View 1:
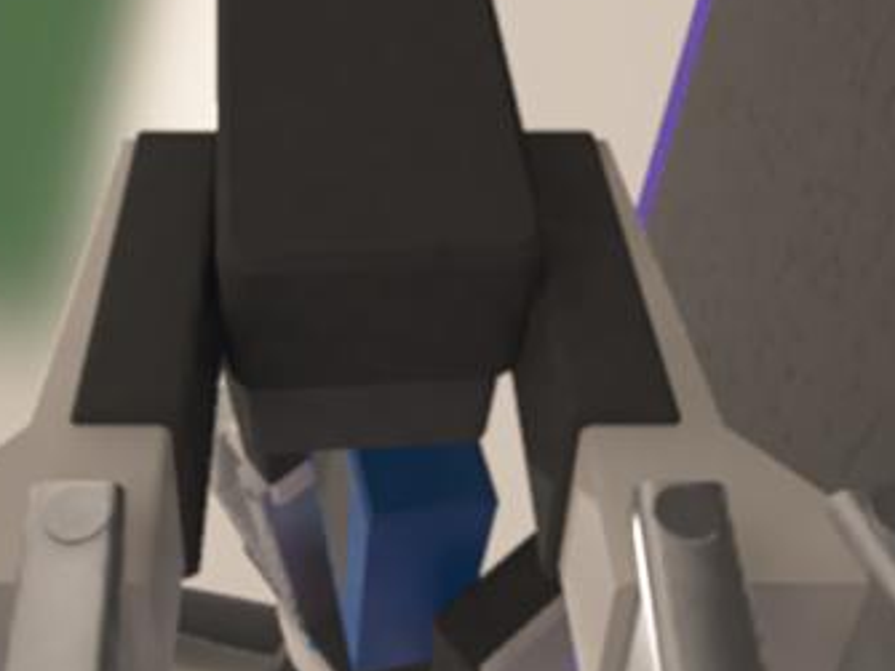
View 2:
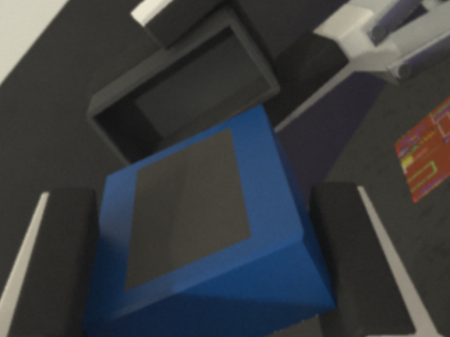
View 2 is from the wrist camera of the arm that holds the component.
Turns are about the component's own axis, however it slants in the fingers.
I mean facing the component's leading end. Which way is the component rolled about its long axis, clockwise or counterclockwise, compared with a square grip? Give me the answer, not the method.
clockwise
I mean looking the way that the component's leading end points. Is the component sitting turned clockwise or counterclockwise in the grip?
counterclockwise
